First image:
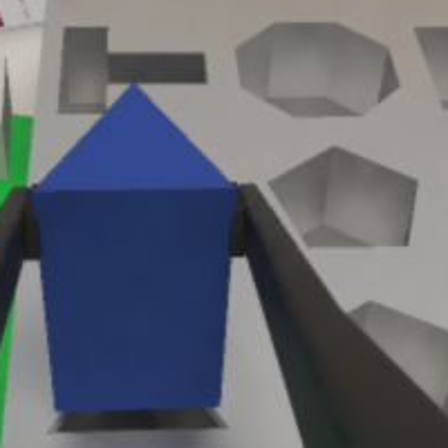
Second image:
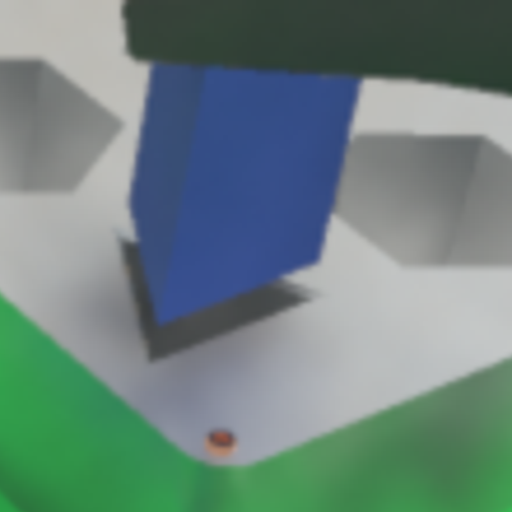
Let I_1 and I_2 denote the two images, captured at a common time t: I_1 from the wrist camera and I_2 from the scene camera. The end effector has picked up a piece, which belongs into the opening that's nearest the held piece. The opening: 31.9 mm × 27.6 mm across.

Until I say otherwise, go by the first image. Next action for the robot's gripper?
It's lined up and straight, so slide it straight in.
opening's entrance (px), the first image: [137, 387]
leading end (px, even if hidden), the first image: [137, 372]
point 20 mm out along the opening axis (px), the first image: [137, 322]
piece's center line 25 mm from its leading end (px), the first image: [136, 288]
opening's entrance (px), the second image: [196, 293]
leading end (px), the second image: [201, 266]
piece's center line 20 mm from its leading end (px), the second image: [224, 147]
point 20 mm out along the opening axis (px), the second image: [219, 176]
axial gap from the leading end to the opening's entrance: 0.0047 m
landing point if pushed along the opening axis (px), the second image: [195, 293]
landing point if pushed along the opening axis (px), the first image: [137, 387]
